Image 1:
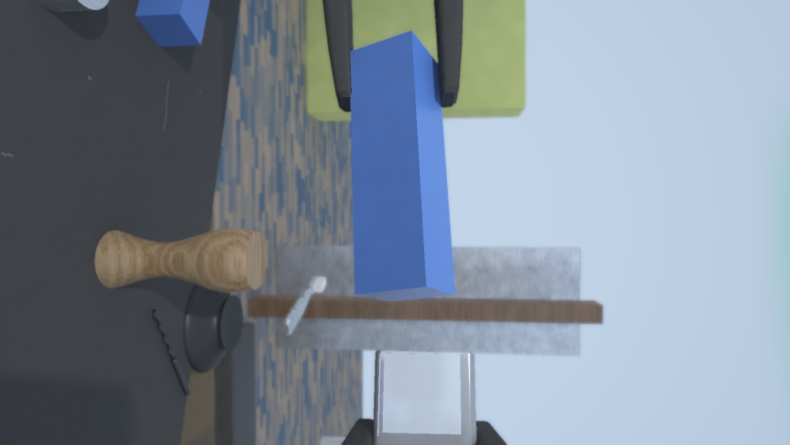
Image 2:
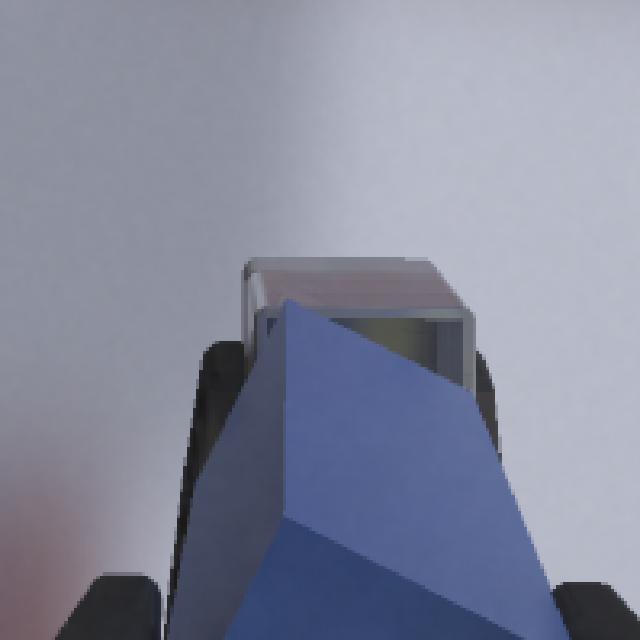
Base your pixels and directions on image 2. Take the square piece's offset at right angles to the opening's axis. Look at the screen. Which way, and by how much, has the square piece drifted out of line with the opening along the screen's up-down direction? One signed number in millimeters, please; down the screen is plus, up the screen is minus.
-2.0 mm
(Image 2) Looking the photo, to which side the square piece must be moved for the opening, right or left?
Right
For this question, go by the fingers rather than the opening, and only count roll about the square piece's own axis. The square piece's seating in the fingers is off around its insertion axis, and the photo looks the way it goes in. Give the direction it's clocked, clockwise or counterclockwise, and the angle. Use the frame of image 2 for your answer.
clockwise, 26°
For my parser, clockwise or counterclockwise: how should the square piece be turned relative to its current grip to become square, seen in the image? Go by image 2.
counterclockwise
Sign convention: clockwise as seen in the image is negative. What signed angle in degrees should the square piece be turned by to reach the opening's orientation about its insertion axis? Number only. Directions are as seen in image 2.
26
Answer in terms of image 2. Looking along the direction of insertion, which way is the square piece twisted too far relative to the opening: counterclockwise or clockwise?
clockwise
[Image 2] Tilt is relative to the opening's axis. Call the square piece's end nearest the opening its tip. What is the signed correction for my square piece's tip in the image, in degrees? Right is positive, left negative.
-3°
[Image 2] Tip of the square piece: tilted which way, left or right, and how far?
3° to the right
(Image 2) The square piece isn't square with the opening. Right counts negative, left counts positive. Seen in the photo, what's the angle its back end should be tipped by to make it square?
-3°
